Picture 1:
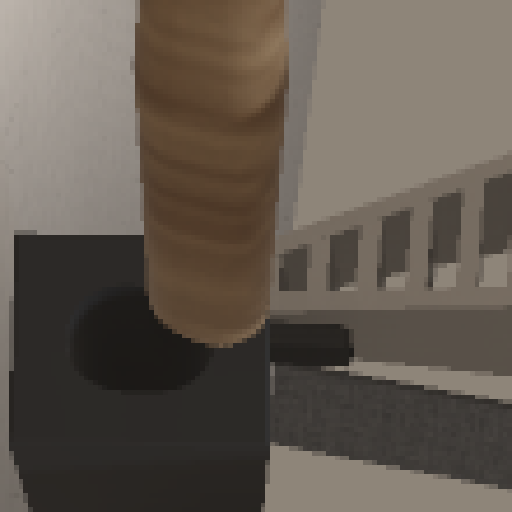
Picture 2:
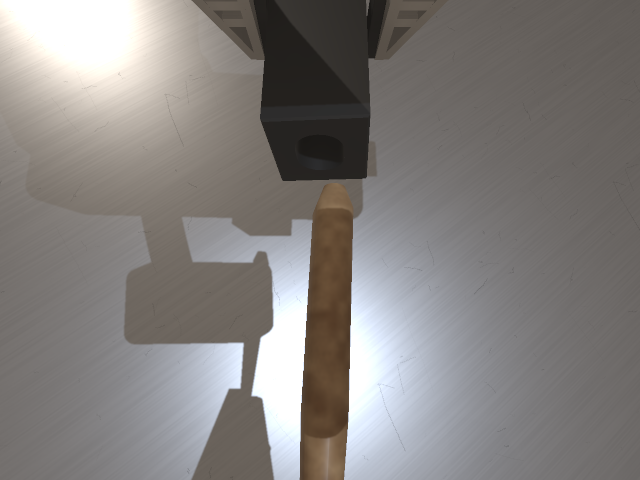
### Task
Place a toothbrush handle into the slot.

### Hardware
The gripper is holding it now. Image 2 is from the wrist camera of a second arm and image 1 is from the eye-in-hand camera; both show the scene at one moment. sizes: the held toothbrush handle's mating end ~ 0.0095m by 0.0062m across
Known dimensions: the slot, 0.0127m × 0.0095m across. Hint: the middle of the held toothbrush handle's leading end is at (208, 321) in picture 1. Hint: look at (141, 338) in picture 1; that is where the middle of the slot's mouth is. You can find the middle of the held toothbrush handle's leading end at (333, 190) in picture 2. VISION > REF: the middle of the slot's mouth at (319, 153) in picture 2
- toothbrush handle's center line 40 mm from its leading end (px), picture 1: (211, 25)
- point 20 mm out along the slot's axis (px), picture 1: (131, 235)
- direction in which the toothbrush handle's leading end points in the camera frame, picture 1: [-0.03, 0.22, 0.97]
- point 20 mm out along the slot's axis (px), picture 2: (318, 250)
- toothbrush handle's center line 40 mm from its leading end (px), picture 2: (322, 451)
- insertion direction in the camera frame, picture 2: [0.01, -0.94, 0.34]
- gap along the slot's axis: 11.1 mm
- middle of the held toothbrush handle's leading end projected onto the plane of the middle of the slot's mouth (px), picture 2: (333, 135)
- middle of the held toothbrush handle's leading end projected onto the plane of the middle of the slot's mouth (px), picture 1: (208, 372)

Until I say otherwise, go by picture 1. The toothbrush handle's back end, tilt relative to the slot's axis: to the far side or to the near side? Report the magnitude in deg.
far side, 2.2°

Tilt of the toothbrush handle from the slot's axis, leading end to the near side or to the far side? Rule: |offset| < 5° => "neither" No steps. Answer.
neither

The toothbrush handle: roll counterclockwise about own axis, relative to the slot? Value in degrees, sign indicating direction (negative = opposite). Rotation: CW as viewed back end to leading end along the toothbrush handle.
-14.6

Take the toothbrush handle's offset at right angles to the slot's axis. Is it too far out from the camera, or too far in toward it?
Too far in toward the camera, 3.3 mm.

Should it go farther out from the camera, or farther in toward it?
Farther out from the camera, 3.3 mm.

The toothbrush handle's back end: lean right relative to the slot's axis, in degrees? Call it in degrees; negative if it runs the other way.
0.3

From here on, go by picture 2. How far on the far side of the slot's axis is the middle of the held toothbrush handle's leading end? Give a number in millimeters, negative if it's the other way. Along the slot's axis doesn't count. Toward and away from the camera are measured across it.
-6.0

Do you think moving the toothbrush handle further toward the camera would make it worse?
Yes
